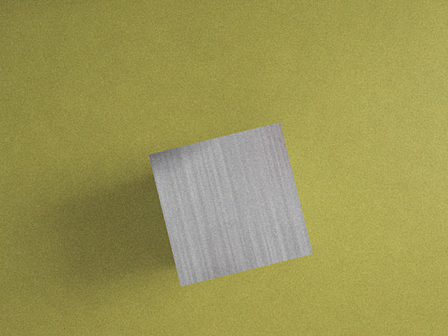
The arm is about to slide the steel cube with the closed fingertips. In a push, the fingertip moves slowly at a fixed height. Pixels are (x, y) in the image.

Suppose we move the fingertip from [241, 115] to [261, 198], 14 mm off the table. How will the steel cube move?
It slides, and turns clockwise by about 35° (seen from above).

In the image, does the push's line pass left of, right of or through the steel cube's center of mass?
Right of it
